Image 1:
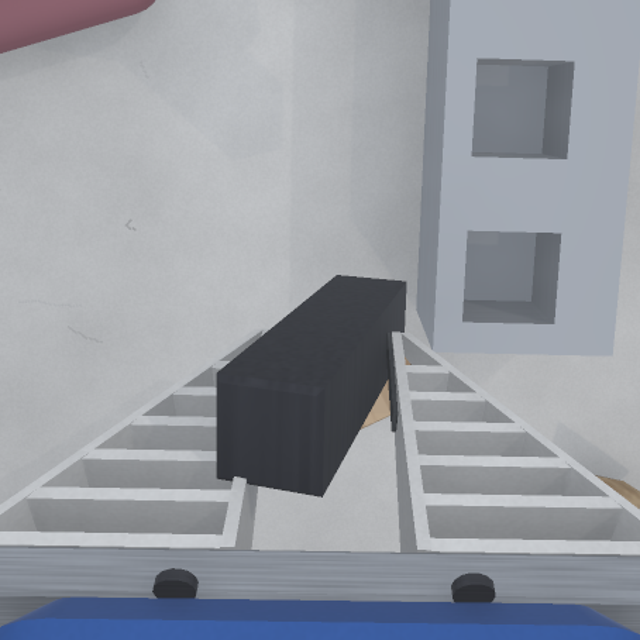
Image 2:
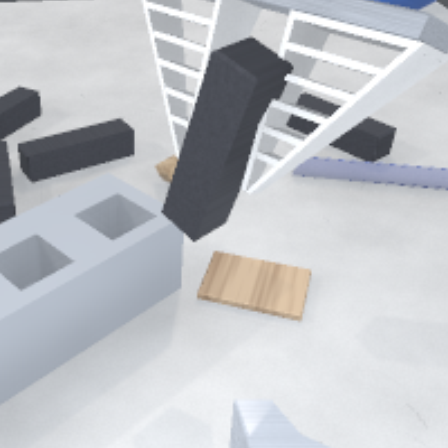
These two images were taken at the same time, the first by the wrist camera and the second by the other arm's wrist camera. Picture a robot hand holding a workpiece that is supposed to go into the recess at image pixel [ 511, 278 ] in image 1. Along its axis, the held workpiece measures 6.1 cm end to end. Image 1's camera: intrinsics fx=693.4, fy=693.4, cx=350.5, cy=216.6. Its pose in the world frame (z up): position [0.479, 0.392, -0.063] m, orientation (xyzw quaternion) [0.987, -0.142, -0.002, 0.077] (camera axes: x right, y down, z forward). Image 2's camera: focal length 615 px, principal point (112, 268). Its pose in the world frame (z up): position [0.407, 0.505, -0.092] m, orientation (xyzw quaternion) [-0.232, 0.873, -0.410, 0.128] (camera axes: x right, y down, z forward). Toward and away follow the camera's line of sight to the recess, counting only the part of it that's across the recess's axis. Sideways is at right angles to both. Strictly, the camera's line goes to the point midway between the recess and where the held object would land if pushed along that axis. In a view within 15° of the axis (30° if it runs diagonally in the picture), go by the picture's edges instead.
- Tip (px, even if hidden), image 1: (371, 311)
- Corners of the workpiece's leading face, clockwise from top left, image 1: (341, 278), (403, 284), (400, 345), (340, 338)
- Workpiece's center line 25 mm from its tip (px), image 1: (339, 349)
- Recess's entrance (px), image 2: (115, 215)
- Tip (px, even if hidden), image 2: (193, 219)
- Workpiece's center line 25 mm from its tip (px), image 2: (214, 162)
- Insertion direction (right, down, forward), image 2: [0.03, 0.77, 0.63]
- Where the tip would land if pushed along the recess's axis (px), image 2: (191, 249)
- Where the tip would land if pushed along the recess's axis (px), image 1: (368, 296)
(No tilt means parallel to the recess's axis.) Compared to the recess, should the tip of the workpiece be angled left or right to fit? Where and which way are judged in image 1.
Left.
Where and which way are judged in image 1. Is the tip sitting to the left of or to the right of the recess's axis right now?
Left
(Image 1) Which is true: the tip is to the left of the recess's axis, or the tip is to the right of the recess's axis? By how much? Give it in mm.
31.2 mm left
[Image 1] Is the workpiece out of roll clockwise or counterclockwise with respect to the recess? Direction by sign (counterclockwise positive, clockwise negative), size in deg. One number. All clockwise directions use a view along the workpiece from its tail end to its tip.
0
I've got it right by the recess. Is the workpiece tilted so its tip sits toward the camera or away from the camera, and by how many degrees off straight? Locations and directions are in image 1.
Tip away from the camera, 8°
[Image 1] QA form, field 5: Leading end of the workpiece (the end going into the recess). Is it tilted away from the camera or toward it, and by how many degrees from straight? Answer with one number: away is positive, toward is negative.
8°
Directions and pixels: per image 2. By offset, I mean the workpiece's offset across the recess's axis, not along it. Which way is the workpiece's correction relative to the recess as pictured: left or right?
Left
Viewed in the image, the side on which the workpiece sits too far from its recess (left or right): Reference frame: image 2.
Right
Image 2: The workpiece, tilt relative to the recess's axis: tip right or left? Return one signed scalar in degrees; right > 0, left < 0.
-11
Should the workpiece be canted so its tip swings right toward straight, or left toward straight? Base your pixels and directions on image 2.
Right
